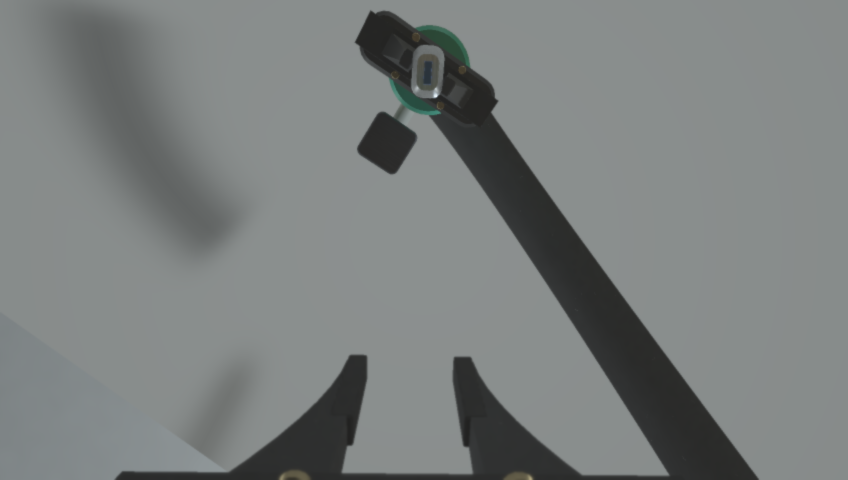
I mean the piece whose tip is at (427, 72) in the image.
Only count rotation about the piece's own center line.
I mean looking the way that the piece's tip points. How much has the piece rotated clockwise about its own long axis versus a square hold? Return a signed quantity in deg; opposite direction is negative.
29
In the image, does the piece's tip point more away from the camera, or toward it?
Toward
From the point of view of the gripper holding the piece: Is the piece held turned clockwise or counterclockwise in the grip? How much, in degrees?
29° clockwise
